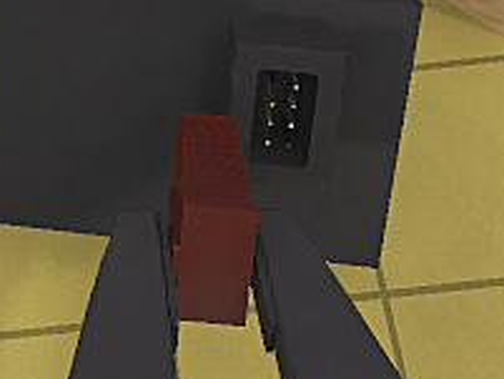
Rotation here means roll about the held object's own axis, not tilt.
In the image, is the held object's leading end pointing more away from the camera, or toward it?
Away
